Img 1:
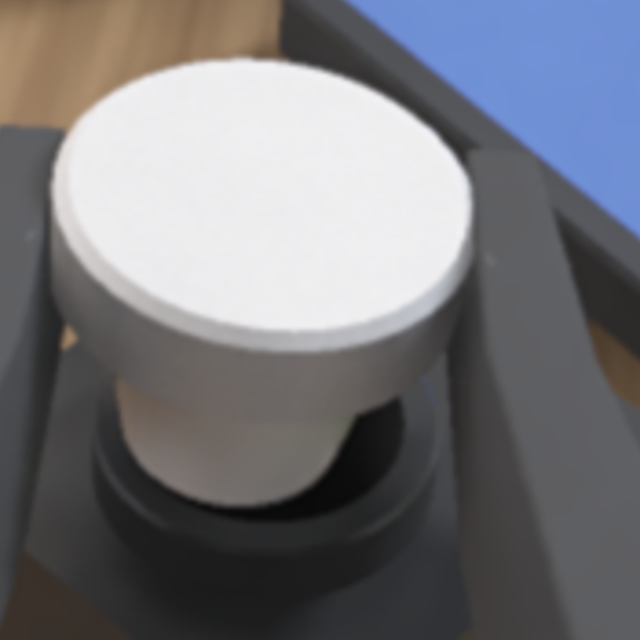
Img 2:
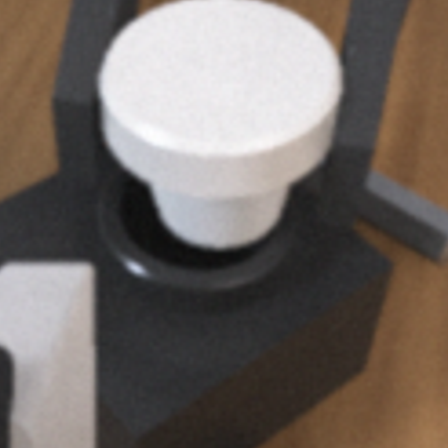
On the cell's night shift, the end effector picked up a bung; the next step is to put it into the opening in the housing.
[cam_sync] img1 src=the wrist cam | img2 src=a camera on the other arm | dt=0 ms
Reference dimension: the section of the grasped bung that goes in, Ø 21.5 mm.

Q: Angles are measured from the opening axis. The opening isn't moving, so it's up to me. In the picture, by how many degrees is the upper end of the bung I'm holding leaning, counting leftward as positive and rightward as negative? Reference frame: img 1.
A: -5°

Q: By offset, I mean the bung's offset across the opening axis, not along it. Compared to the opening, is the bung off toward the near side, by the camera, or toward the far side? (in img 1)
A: Toward the near side, 1.5 mm.

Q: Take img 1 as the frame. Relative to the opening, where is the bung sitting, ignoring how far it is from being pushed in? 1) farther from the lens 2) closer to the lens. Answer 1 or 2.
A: 2

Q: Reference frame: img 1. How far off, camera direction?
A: 1.5 mm too close to the camera.

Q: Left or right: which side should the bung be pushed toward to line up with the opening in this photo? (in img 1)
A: right

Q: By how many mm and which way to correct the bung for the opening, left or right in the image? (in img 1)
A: 2.8 mm right
